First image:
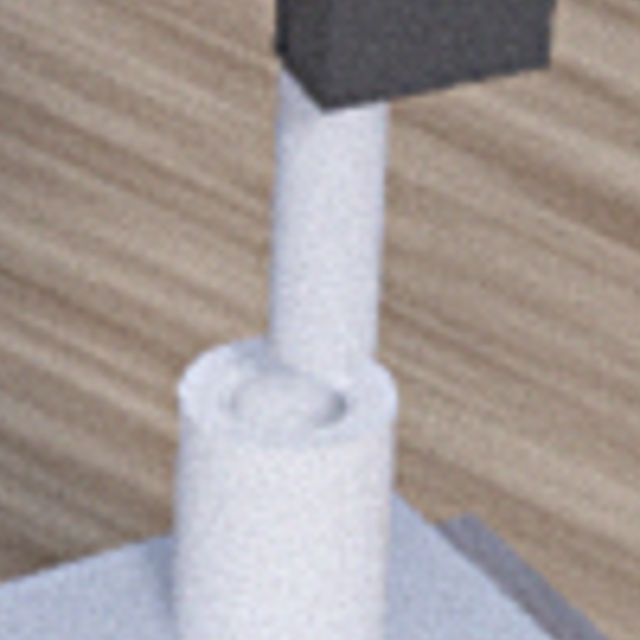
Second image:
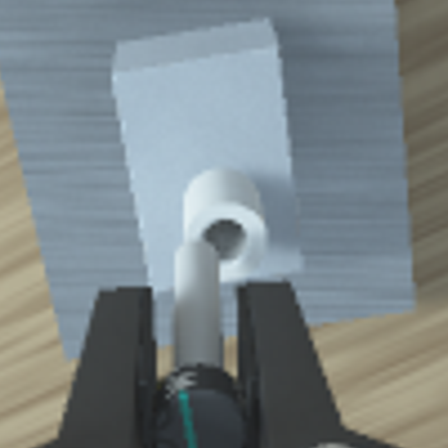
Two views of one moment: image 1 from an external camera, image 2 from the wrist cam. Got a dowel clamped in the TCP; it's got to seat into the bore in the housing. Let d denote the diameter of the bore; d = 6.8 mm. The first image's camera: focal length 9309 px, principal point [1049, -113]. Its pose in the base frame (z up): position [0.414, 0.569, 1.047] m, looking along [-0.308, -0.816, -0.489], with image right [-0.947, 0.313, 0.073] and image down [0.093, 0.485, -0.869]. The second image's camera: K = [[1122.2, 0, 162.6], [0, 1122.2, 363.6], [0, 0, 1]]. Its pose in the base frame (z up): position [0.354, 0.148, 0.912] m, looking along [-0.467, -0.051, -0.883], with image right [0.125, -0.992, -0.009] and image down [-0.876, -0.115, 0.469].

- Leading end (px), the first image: [322, 341]
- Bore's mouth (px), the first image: [288, 393]
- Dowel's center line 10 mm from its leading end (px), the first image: [329, 192]
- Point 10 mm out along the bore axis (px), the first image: [293, 245]
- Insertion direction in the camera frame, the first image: [-0.07, 0.87, 0.49]
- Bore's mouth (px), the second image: [225, 242]
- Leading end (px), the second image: [196, 259]
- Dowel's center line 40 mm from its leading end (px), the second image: [199, 397]
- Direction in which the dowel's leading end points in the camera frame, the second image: [0.02, -0.47, 0.88]
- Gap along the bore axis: 6.2 mm
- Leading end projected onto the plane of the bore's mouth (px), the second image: [195, 243]
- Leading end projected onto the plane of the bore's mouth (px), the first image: [318, 433]
